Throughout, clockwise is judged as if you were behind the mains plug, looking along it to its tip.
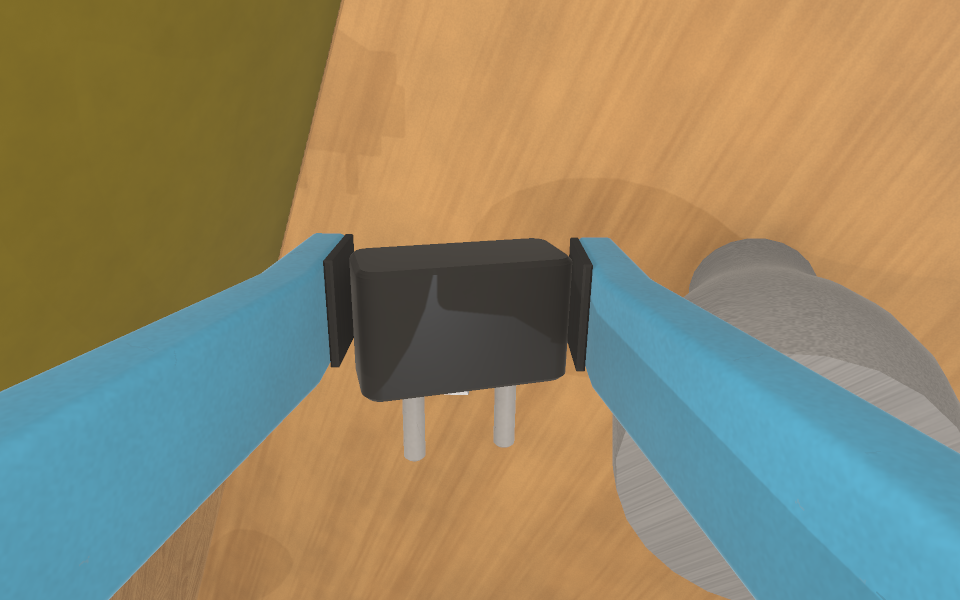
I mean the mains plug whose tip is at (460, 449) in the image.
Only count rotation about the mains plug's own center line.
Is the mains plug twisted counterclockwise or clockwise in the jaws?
counterclockwise

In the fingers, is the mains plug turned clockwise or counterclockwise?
counterclockwise
